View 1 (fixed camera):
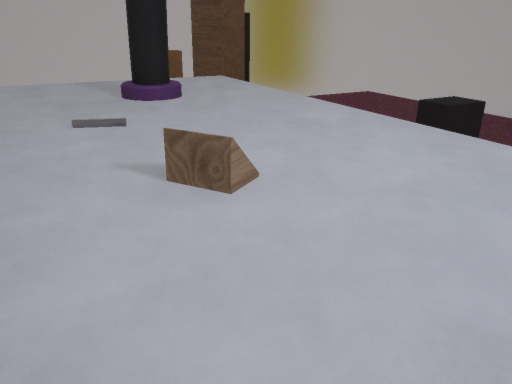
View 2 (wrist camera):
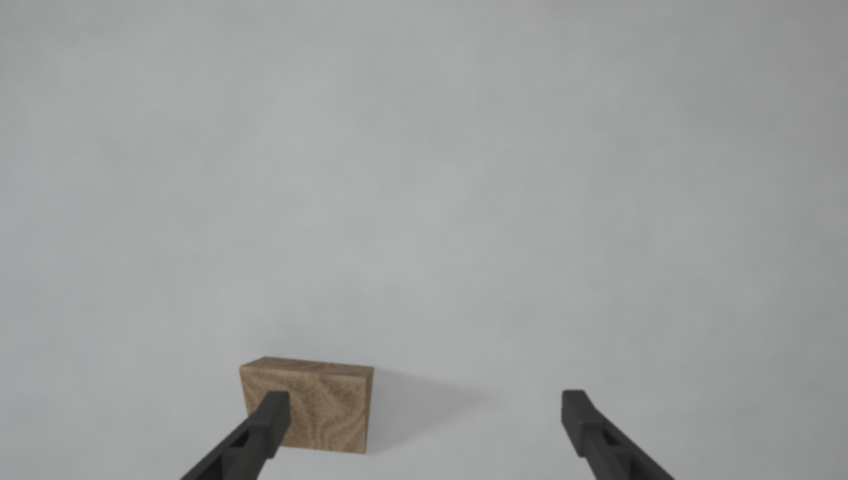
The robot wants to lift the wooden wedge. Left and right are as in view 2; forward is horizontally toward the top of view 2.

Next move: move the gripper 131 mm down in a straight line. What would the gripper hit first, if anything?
The wooden wedge
